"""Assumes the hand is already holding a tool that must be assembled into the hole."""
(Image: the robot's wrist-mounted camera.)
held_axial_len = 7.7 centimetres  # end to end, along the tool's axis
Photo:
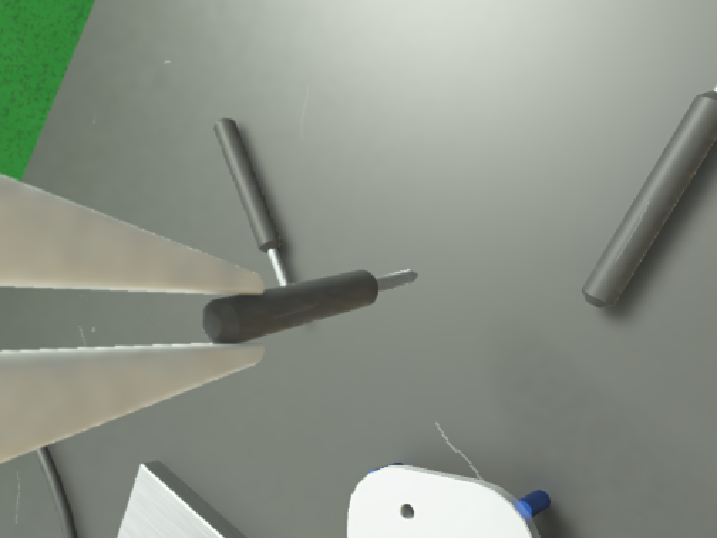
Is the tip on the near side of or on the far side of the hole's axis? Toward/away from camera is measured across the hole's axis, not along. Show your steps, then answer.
Tip at (417, 274), hole at (406, 511)
Gap along the axis ≈ 6.5 mm
Pushed straight in, it lands at (429, 275)
Its miss has a component of 70.3 px to the near side
Scale that way ≈ 3.54 px/mm
Offset = 70.3 / 3.54 = 19.9 mm
Answer: near side
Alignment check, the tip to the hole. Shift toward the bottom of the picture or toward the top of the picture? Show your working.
Tip at (417, 274), hole at (406, 511)
Gap along the axis ≈ 6.5 mm
Pushed straight in, it lands at (429, 275)
Its miss has a component of 228.4 px toward the top of the picture
Scale that way ≈ 3.97 px/mm
Offset = 228.4 / 3.97 = 57.5 mm
Answer: down
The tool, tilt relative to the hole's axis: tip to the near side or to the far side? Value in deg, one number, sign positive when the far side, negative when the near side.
1
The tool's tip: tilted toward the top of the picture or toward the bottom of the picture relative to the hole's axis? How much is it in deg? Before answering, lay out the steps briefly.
Tip at (417, 274)
50 mm back along its center line: (305, 302)
If it were straight, that would be at (293, 262)
The difference has a component of 41.5 px toward the bottom of the picture
At about 5.19 px/mm, that's 41.5 / 5.19 = 8.0 mm
Its back end leans asin(8.0 / 50) = 9° that way, so its tip points toward the top of the picture
Answer: up, 9°
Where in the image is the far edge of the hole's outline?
(400, 512)
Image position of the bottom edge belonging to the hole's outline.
(408, 519)
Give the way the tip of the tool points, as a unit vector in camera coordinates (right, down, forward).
[0.60, -0.15, 0.79]
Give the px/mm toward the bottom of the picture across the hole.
4.0
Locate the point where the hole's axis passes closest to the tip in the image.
(394, 517)
